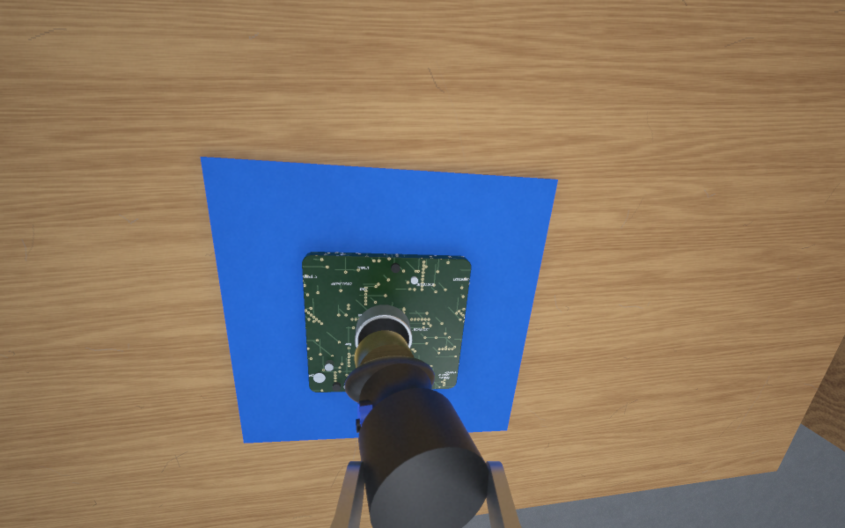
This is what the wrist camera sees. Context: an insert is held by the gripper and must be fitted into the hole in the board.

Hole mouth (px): (383, 340)
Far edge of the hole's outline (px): (384, 362)
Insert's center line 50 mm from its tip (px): (404, 417)
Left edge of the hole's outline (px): (357, 342)
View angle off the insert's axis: 32°
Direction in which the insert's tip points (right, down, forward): [-0.29, -0.30, 0.91]
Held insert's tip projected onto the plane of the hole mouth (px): (380, 332)
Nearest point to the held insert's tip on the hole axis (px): (384, 362)
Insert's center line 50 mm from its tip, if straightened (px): (383, 425)
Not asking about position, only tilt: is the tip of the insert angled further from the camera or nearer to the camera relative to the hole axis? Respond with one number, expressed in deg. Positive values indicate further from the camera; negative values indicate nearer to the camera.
3
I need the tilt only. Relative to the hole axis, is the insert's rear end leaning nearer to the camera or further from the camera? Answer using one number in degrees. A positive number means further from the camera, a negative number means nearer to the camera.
-3
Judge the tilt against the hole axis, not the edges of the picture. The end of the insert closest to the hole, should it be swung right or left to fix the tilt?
It should be swung right.
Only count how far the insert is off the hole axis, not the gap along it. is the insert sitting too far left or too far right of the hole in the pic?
too far left
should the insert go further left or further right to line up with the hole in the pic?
further right
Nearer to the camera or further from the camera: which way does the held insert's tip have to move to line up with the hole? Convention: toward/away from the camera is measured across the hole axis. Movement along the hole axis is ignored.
Further
